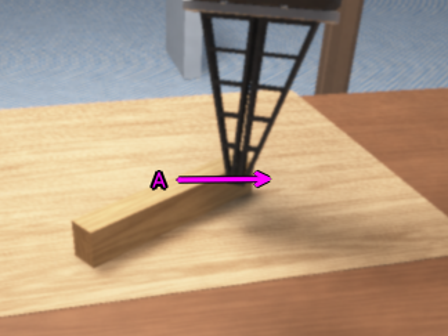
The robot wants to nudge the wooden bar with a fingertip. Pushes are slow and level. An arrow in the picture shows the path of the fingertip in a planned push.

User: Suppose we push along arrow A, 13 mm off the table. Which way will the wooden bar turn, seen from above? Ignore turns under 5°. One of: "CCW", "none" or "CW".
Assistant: CW
